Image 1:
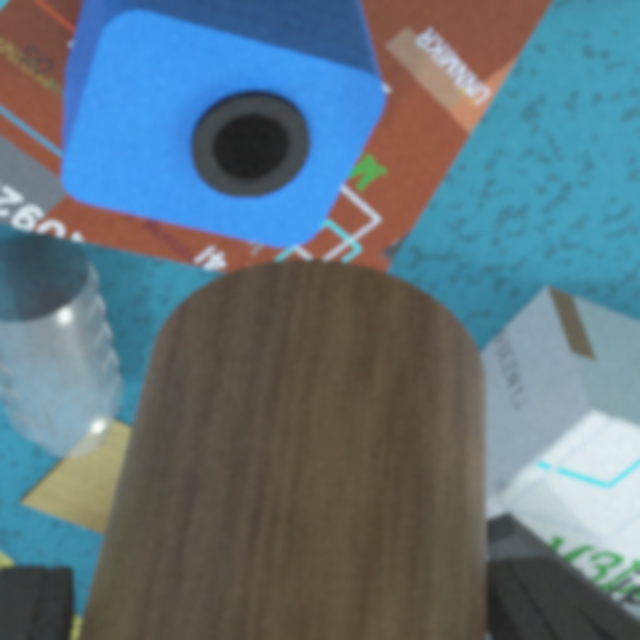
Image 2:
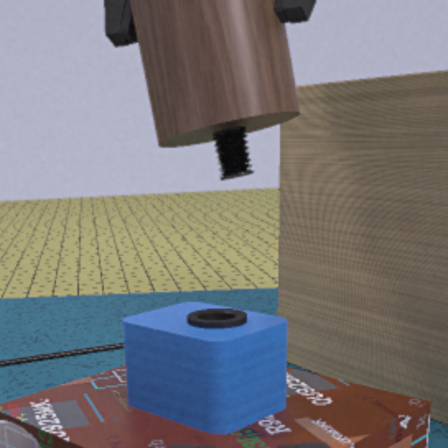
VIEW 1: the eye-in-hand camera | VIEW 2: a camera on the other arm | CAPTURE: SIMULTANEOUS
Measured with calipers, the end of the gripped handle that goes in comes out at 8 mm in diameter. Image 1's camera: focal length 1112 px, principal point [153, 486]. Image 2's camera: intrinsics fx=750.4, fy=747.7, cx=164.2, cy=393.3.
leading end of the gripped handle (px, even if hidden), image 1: [322, 321]
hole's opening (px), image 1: [250, 150]
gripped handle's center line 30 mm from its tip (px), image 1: [291, 559]
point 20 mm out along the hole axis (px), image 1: [265, 262]
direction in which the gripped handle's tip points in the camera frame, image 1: [0.18, -0.76, 0.63]
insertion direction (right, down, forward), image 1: [-0.03, -0.79, 0.61]
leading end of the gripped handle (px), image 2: [237, 176]
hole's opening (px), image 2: [216, 315]
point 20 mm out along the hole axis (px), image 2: [215, 230]
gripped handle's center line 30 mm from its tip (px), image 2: [211, 35]
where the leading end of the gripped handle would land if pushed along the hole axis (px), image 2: [238, 314]
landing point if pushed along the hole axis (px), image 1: [289, 133]
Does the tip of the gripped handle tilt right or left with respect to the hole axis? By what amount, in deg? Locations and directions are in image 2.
right, 10°
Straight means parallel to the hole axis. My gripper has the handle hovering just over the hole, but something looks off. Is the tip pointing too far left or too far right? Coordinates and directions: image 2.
Too far right.
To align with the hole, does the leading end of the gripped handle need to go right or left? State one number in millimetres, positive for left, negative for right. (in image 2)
+5.0
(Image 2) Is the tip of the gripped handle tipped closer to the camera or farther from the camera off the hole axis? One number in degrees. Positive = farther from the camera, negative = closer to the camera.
-7
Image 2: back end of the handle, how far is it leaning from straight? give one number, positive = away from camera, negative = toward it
+7°
